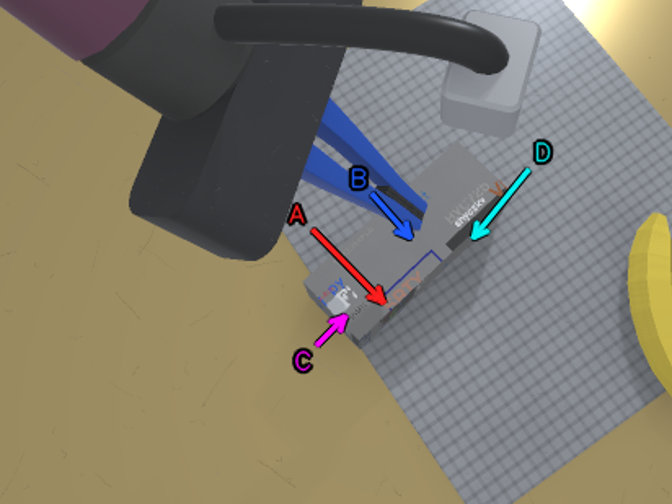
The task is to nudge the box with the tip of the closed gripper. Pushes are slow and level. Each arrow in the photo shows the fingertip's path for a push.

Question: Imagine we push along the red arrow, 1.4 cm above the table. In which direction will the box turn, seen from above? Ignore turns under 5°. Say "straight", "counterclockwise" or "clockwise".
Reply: counterclockwise
